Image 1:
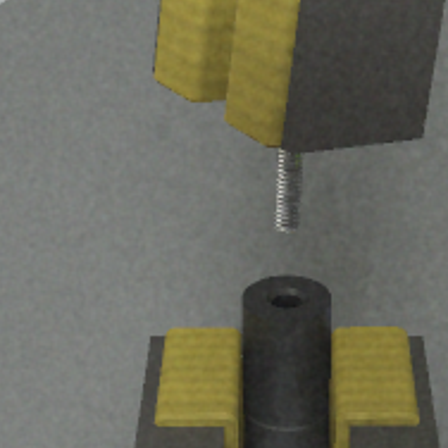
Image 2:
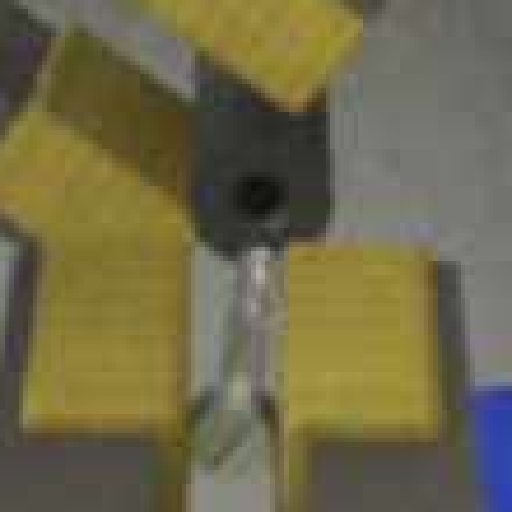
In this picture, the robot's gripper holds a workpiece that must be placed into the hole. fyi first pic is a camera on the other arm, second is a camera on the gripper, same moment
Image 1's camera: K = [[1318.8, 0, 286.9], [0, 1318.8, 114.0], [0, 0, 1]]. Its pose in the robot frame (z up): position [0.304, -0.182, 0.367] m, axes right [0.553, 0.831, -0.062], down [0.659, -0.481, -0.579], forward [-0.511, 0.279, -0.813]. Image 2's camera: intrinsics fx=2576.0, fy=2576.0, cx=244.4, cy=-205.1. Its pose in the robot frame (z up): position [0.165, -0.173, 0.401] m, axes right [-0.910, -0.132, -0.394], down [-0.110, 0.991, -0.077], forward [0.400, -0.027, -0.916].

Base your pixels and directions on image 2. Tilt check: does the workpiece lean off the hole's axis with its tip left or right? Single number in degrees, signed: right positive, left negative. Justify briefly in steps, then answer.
Tip at [260, 266]
20 mm back along its center line: [235, 419]
If it were straight, that would be at [260, 420]
The difference has a component of 24.8 px left
At about 15.89 px/mm, that's 24.8 / 15.89 = 1.6 mm
Its rear end leans asin(1.6 / 20) = 5° that way, so its tip points right
So: +5
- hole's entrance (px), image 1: [286, 297]
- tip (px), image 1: [287, 227]
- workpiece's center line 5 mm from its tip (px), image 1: [288, 190]
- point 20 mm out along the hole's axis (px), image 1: [286, 147]
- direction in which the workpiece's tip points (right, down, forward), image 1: [-0.04, 0.89, 0.45]
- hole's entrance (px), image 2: [260, 202]
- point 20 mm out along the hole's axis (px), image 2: [260, 341]
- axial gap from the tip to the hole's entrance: 9.6 mm
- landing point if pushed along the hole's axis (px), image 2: [260, 203]
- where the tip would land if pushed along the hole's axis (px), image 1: [287, 297]
